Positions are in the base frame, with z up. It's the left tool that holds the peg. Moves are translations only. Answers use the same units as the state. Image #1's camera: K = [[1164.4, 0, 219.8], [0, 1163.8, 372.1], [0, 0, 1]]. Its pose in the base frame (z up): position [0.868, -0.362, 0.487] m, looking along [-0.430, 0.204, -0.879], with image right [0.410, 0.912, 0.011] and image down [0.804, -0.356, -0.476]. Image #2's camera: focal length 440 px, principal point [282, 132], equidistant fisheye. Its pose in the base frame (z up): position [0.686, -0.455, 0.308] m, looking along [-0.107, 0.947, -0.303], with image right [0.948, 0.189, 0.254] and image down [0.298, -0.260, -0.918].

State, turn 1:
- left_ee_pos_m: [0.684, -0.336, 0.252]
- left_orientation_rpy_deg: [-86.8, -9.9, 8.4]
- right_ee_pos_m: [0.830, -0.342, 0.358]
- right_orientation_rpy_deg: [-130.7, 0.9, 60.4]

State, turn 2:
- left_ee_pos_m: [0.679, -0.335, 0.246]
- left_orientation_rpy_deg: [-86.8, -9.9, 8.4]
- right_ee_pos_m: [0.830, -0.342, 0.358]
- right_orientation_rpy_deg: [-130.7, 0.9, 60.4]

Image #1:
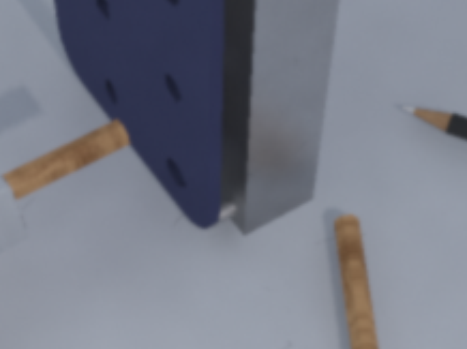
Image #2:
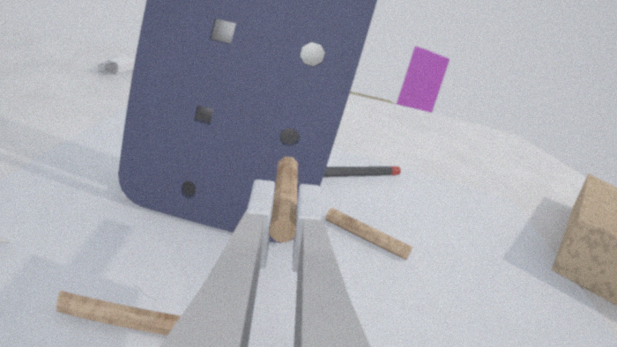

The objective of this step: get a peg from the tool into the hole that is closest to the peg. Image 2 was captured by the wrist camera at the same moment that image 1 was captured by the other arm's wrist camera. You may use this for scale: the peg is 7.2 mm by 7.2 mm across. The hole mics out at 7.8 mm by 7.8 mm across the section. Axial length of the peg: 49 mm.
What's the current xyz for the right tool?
[0.830, -0.342, 0.358]
